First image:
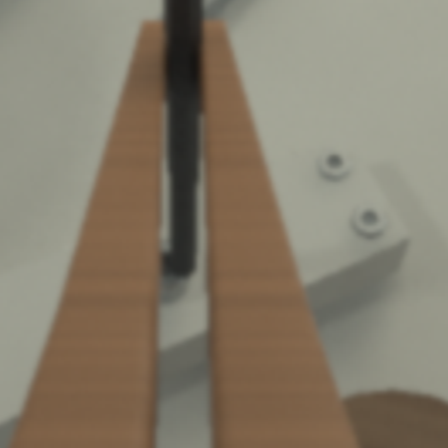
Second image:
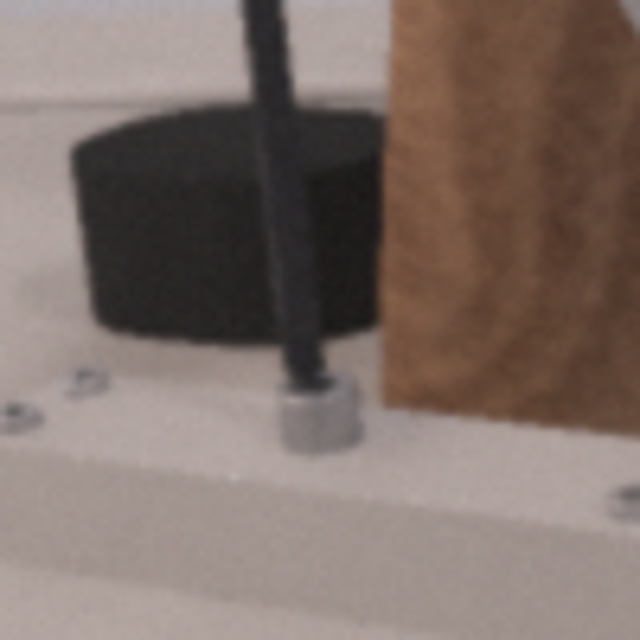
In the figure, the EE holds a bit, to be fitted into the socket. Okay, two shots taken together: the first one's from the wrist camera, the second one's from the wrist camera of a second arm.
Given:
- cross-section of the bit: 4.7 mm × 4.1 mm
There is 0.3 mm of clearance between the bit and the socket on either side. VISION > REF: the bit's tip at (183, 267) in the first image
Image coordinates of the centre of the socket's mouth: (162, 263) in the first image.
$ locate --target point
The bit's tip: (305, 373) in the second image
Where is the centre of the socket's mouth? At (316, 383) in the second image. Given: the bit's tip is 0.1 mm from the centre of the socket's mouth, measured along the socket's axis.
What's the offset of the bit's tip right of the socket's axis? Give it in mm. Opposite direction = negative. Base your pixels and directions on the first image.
3.5
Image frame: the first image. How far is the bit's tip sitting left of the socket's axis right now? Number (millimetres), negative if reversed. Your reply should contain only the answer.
-3.5
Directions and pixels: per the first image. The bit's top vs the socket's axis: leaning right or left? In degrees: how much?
0 degrees
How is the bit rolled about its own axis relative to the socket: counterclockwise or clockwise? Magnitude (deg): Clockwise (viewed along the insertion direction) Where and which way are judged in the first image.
Can't tell exactly from this view: probably between 26 degrees clockwise and 4 degrees counterclockwise. A closer look or another angle would help.
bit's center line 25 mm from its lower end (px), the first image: (183, 196)
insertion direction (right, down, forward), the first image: [0.00, 0.64, 0.77]
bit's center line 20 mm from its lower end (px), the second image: (284, 197)
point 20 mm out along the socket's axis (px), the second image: (296, 205)
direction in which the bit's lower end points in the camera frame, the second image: [0.07, 0.93, 0.36]
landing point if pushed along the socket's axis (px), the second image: (305, 374)
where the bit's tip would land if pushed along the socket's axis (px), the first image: (183, 267)
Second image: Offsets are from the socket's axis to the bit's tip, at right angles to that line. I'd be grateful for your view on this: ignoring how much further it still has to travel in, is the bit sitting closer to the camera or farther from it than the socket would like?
farther
